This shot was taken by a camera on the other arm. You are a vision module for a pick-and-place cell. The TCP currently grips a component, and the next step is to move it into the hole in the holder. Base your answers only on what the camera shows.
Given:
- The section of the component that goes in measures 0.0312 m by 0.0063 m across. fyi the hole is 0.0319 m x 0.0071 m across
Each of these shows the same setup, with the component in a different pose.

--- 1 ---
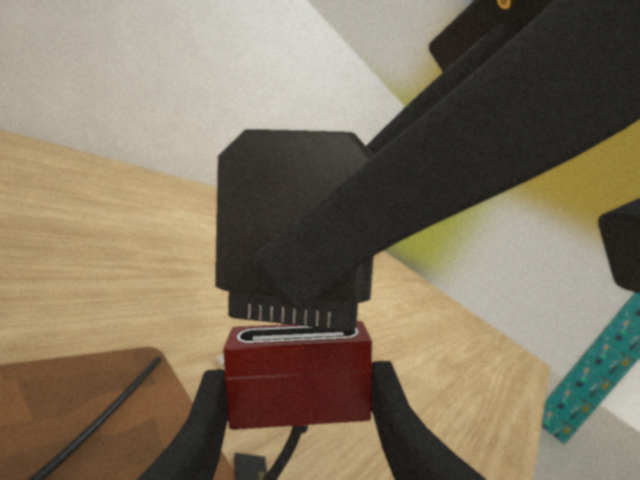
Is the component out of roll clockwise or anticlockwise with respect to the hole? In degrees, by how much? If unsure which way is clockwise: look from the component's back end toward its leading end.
clockwise, 13°
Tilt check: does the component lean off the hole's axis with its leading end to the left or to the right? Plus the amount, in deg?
left, 4°
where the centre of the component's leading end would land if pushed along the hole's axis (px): [292, 356]

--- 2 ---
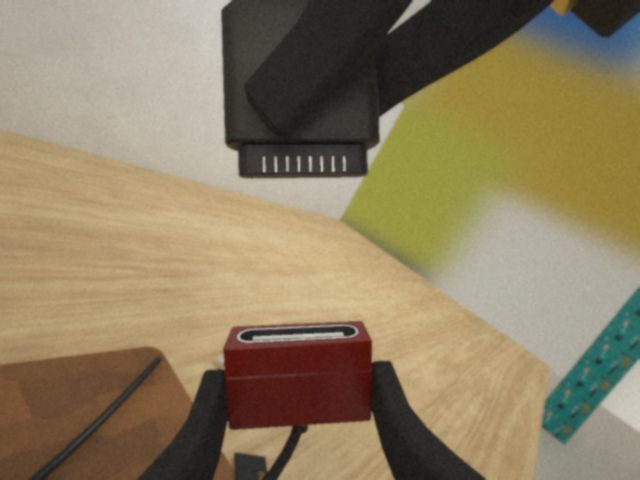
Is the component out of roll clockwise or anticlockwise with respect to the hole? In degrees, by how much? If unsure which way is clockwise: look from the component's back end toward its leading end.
anticlockwise, 2°
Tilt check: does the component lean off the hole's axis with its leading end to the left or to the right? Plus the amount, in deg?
0°
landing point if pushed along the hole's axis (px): [308, 341]
